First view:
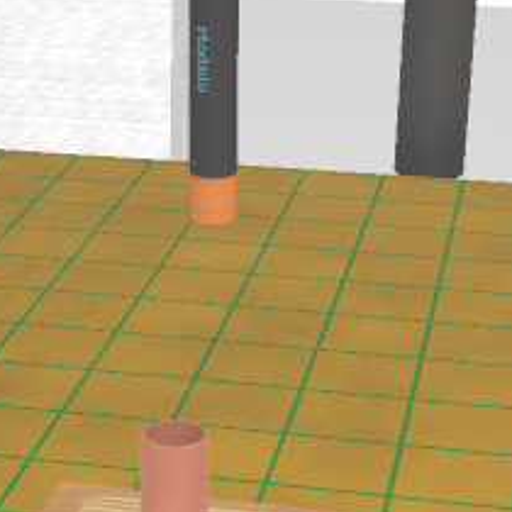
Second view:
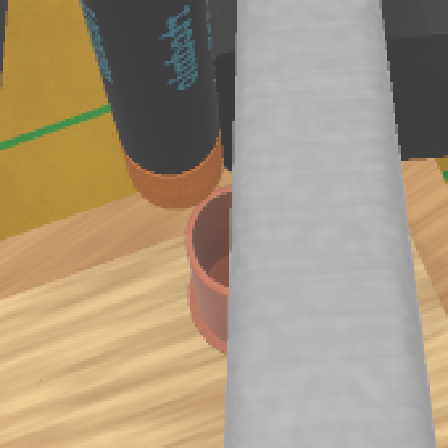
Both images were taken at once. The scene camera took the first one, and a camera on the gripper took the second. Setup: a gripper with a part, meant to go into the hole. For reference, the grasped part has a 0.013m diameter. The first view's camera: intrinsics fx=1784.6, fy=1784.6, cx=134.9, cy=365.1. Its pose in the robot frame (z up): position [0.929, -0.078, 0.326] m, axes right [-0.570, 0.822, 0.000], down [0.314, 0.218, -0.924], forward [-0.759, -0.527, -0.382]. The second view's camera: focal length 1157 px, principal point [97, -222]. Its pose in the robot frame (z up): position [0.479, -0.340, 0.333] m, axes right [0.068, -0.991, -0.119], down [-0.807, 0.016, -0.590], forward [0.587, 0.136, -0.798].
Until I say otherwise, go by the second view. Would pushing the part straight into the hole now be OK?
No. Move the part 7.7 mm right and 6.6 mm up in the image. Then slide it straight in.
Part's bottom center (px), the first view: [213, 220]
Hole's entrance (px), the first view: [174, 433]
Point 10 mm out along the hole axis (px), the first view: [175, 401]
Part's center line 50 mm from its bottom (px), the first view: [213, 41]
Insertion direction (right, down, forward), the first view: [0.00, 0.92, 0.38]
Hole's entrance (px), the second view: [239, 239]
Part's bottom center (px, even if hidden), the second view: [175, 163]
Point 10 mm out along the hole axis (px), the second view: [238, 223]
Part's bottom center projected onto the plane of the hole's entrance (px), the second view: [199, 278]
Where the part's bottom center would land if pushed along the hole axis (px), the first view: [209, 430]
